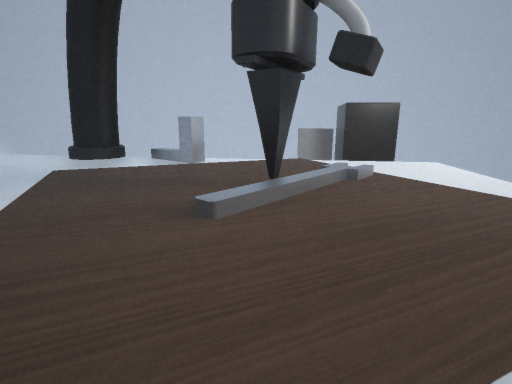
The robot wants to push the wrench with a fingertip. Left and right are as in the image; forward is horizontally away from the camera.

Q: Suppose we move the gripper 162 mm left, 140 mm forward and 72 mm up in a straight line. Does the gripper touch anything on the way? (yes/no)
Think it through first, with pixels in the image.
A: Path of the gripper's tip: (273, 178) to (152, 108)
Height above the table: 7 mm to 79 mm
Nothing is in the way.
Answer: no
